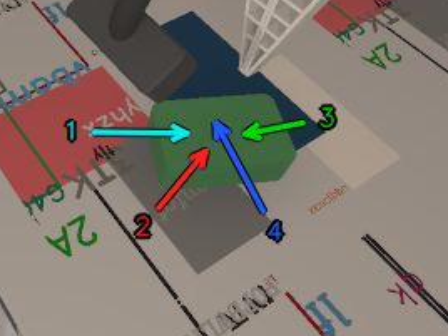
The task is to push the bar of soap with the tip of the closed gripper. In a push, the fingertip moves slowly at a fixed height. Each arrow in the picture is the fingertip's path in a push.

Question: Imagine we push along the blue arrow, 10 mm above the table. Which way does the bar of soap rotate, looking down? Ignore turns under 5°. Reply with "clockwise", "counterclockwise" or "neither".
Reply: counterclockwise
